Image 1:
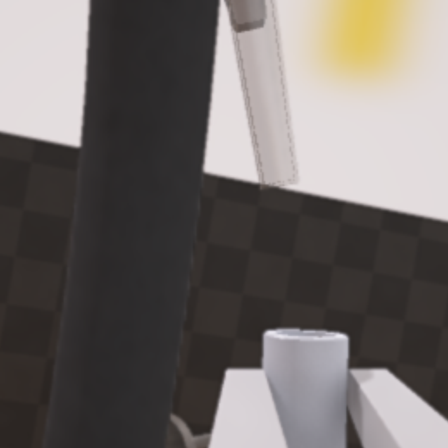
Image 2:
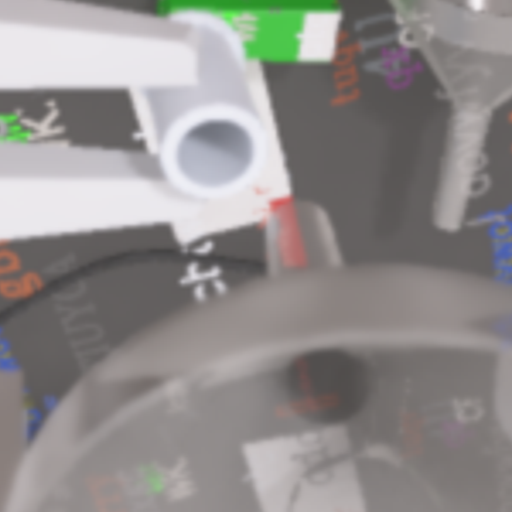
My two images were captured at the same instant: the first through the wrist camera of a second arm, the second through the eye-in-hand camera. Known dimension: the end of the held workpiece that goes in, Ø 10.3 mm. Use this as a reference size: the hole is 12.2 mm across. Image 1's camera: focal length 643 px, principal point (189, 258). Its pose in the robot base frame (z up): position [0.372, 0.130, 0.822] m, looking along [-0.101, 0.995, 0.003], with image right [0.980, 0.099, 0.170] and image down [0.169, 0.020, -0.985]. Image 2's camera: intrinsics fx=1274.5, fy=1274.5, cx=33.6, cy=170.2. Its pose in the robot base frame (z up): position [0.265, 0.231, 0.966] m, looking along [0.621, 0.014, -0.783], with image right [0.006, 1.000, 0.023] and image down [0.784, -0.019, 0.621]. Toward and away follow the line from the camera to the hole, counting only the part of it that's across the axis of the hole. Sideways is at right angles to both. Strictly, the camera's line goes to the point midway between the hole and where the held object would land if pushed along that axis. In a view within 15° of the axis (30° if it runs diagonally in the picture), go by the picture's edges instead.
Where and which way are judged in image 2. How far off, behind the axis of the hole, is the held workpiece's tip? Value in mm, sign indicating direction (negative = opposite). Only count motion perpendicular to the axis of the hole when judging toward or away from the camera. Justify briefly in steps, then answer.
Image 2: tip at (297, 229), hole at (215, 153)
Image 1: tip at (279, 185), hole at (305, 334)
Let g be the gap along the axis, d the offset away from image 2's camera, and s the offset to the right in image 2
s ≈ 7.6 mm
In image 2 it looks 12.6 mm out along the axis: 0.51 g + 0.86 d - 0.03 s = 12.6
In image 1 it looks 30.8 mm out along the axis: 1.0 g + 0.04 d + 0.08 s = 30.8
Solving: g = 30.3 mm, d = -3.1 mm
So: -3.1

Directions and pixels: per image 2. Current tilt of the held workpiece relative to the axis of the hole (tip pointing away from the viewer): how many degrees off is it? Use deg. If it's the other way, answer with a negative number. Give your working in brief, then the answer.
Tip at (297, 229)
50 mm back along its center line: (333, 429)
If it were straight, that would be at (402, 511)
The difference has a component of 86.1 px toward the viewer
At about 7.61 px/mm, that's 86.1 / 7.61 = 11.3 mm
Its tail end leans asin(11.3 / 50) = 13° that way, so its tip points away from the viewer
So: +13

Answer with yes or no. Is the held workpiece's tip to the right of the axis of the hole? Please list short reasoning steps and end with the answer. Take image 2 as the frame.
Tip at (297, 229), hole at (215, 153)
Gap along the axis ≈ 30.5 mm
Pushed straight in, it lands at (257, 120)
Its miss has a component of 50.4 px to the right
Scale that way ≈ 6.64 px/mm
Offset = 50.4 / 6.64 = 7.6 mm
So: Yes

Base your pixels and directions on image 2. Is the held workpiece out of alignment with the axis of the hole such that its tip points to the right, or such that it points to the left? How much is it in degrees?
Right, 4°
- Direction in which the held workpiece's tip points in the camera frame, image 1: [0.17, 0.98, 0.11]
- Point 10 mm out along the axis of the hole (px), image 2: (225, 187)
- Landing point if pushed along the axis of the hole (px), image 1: (275, 330)

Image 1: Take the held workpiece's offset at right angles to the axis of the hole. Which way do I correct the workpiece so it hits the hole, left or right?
right
